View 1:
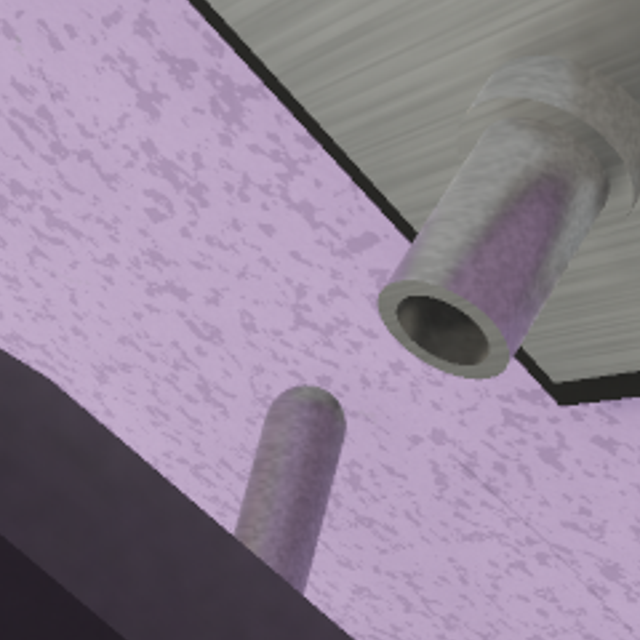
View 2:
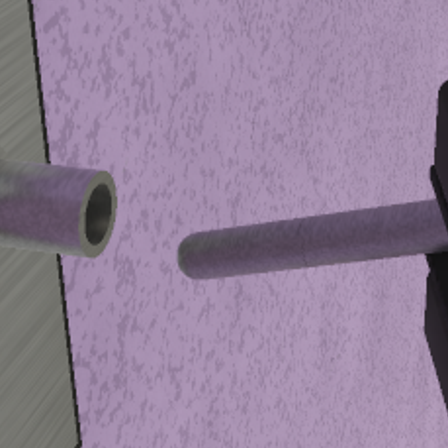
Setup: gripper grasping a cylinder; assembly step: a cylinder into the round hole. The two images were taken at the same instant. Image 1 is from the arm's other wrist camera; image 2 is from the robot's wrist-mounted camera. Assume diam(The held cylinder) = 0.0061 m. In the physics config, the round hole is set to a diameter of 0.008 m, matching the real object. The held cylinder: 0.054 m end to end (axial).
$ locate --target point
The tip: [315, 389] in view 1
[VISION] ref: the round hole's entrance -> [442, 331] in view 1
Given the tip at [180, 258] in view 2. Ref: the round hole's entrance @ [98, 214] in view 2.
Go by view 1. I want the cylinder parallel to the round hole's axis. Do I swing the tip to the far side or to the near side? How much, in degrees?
5° to the far side
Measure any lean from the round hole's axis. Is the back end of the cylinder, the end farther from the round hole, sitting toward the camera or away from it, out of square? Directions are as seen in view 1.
Away from it
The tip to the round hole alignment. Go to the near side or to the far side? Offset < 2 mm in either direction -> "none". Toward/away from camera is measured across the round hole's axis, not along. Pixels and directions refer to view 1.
none
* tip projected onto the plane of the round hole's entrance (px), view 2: [106, 248]
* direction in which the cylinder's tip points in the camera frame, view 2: [-0.88, 0.21, 0.43]
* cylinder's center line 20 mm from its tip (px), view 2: [318, 240]
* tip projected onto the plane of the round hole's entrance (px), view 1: [384, 282]
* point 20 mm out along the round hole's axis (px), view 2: [244, 232]
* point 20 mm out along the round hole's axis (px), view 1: [312, 538]
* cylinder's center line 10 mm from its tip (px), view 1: [281, 515]
